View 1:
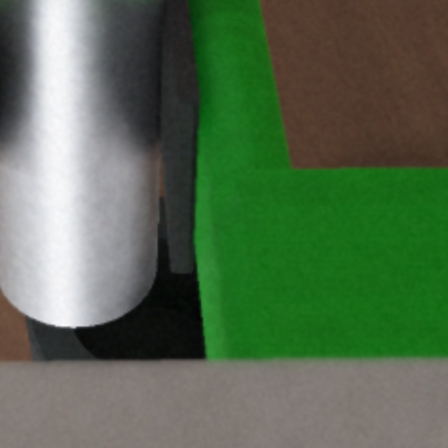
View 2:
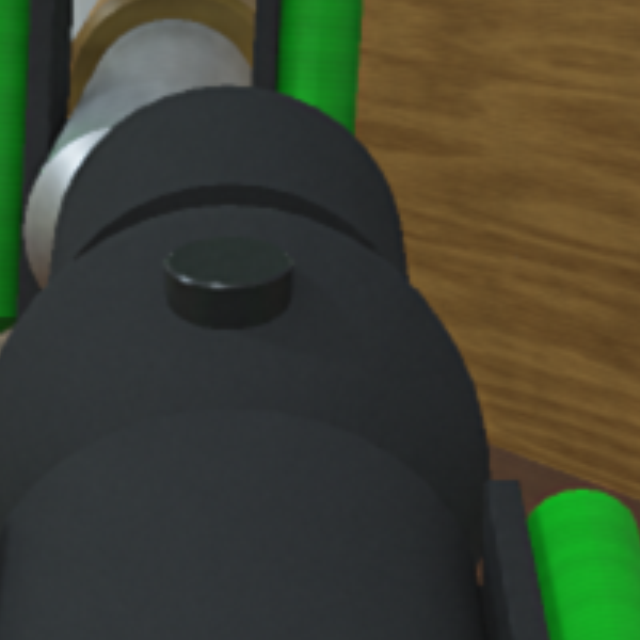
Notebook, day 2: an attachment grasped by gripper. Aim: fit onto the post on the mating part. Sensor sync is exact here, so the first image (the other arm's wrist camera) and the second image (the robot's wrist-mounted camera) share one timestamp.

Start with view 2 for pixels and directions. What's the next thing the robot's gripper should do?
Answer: Swing the attachment's rear end 2° left and 11° up in the image, pivoting on its leading end. Move the attachment 4.5 mm left. Then push it straight on.

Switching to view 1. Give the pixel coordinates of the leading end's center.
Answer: (149, 299)

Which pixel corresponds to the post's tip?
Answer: (76, 282)

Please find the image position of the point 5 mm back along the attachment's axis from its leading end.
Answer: (151, 338)

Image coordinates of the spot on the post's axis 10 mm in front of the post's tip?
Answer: (78, 384)

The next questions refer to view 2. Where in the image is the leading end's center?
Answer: (228, 251)

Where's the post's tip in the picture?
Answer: (129, 241)

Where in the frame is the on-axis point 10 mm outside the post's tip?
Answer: (112, 290)

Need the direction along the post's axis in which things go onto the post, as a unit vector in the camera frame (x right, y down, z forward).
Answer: [0.03, -0.35, 0.93]

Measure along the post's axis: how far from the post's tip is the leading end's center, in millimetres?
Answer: 1.5 mm

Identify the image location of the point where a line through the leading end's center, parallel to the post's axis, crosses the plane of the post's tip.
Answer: (229, 244)

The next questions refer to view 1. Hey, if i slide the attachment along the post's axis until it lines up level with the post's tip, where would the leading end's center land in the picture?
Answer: (150, 283)
